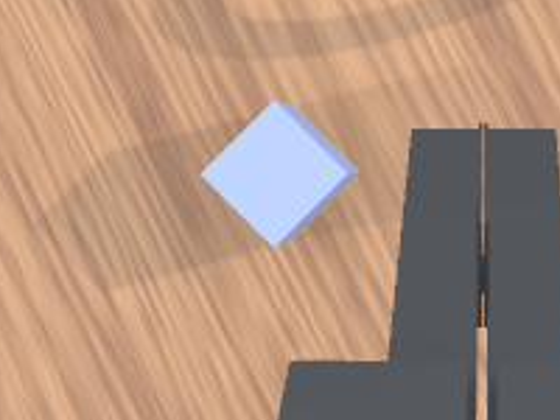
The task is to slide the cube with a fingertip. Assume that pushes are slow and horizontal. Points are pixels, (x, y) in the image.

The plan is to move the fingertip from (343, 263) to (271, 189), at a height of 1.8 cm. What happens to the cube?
It slides, and turns clockwise by about 50° (seen from above).
